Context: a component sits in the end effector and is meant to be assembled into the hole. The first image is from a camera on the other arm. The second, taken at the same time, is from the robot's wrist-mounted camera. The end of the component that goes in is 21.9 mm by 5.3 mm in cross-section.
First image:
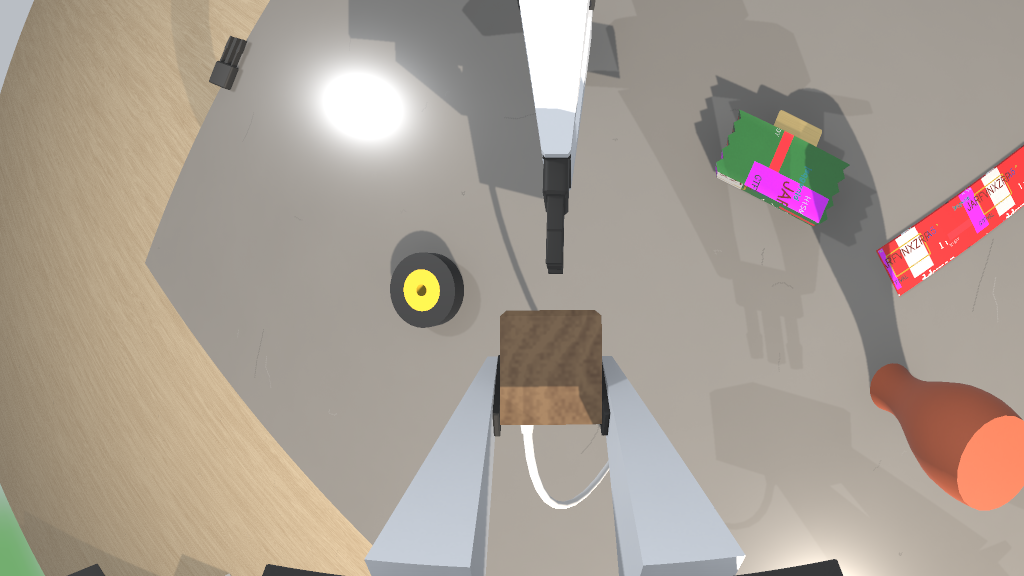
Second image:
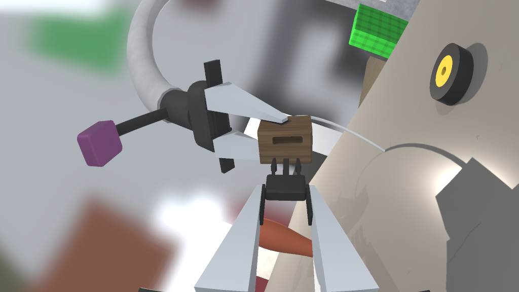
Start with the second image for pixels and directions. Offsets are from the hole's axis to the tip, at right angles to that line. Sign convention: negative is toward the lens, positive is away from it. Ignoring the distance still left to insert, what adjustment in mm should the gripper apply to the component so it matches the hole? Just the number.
-9.5
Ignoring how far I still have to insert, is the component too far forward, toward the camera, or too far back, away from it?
It's too far back.
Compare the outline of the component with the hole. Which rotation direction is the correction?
Counterclockwise
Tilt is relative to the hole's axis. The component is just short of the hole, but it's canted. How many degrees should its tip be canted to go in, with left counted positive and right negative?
-2°
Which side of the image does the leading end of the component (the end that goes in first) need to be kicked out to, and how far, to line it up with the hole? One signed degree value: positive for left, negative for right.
-2°
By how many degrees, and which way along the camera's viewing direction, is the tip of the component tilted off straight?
2° toward the camera
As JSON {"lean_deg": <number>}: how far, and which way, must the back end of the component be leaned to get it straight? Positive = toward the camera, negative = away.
{"lean_deg": 2}
